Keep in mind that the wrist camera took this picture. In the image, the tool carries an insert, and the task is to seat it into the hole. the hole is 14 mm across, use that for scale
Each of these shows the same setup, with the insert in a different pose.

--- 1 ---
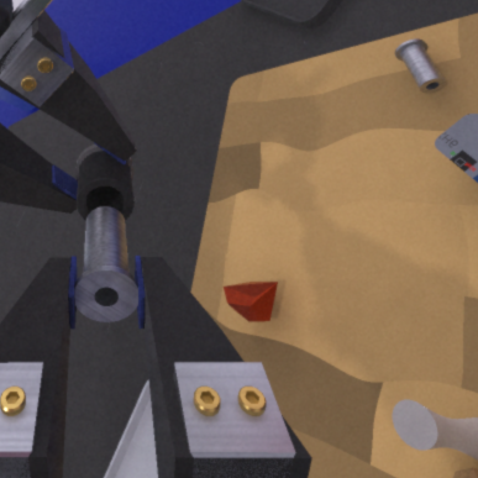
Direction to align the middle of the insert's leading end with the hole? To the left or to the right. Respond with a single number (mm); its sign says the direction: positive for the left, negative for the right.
0

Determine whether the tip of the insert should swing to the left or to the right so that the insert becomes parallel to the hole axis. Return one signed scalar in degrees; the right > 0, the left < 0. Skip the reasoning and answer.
0
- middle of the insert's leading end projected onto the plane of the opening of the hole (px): [105, 211]

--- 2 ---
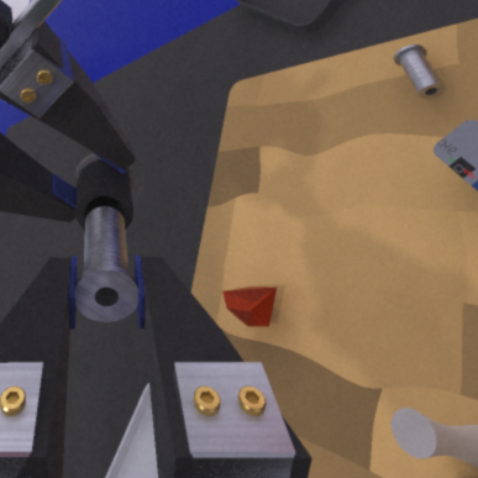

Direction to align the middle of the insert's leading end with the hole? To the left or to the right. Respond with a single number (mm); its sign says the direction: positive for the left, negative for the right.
0

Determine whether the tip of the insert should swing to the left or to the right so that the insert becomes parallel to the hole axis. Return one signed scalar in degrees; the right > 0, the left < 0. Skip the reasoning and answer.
0
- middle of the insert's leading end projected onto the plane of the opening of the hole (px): [104, 213]

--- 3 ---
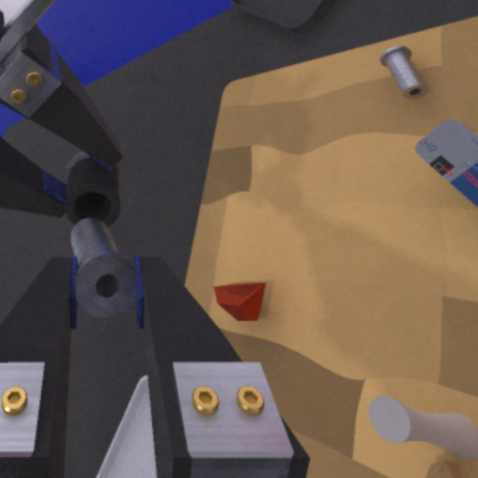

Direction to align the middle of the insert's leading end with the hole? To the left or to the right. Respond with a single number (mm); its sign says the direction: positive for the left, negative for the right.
-1

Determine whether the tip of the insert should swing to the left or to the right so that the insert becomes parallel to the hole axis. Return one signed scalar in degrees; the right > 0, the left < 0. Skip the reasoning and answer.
9
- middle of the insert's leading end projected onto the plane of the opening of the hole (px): [90, 214]

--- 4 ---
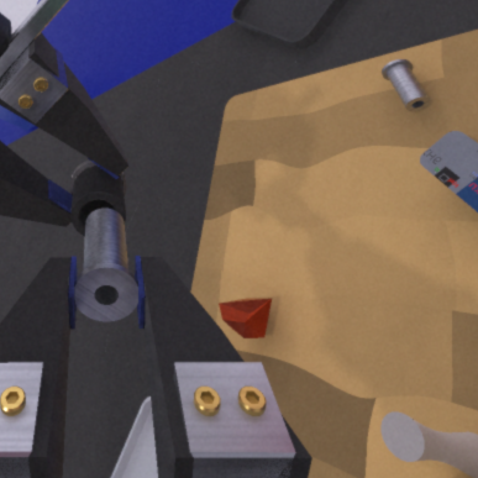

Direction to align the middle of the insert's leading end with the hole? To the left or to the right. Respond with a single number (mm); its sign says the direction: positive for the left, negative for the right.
2

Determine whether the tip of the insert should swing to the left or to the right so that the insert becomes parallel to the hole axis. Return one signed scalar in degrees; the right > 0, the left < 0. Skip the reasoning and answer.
0
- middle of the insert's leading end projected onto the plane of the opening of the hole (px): [104, 207]

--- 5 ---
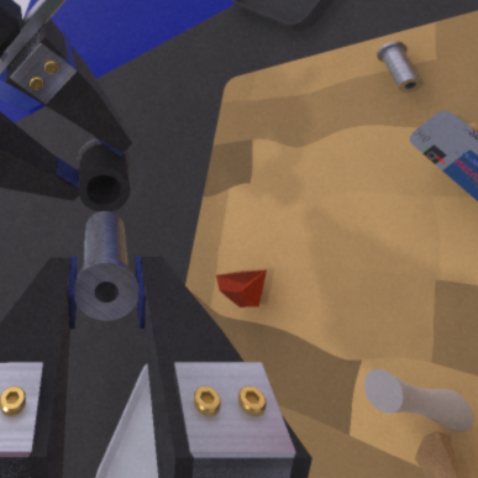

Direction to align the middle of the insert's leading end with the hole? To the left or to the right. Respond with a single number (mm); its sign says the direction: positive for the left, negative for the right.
0

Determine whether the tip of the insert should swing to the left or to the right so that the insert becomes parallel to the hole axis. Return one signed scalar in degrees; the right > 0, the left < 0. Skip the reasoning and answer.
0
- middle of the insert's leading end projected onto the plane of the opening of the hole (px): [104, 190]

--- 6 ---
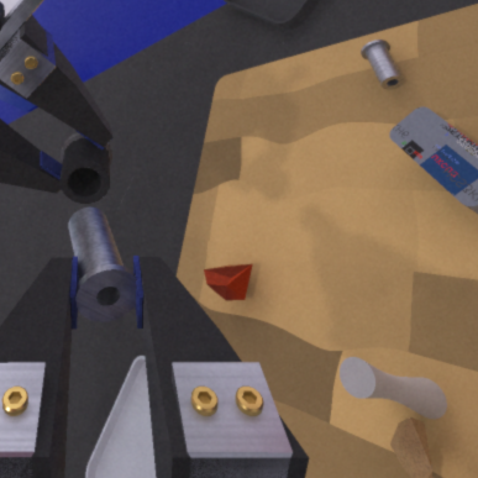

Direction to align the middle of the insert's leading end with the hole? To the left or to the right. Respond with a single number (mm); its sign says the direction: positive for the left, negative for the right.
2

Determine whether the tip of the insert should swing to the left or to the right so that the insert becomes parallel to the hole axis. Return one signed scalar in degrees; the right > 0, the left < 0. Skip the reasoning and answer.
11
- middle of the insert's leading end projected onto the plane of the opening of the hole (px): [89, 177]

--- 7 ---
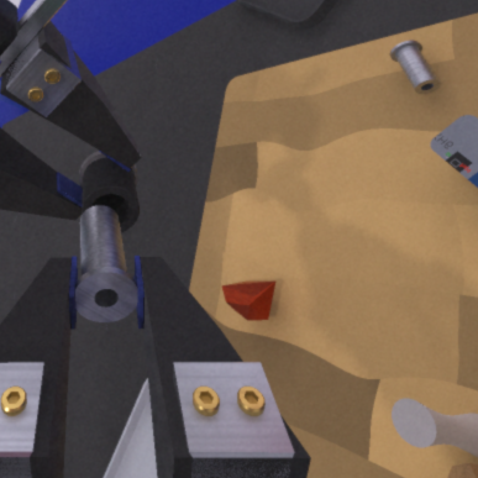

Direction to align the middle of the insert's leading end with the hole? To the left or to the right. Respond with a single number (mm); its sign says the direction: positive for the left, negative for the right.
-4

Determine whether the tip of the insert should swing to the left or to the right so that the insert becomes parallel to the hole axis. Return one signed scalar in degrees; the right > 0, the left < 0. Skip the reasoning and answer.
2
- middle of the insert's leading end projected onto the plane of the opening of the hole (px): [99, 210]

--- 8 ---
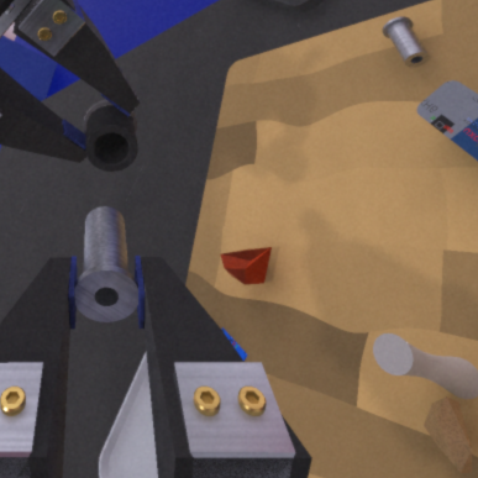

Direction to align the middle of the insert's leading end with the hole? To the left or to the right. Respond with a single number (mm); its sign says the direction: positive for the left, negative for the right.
-4

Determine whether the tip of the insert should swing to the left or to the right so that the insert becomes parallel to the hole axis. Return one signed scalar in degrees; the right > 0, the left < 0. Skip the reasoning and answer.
0
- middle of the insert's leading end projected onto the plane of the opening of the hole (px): [103, 180]
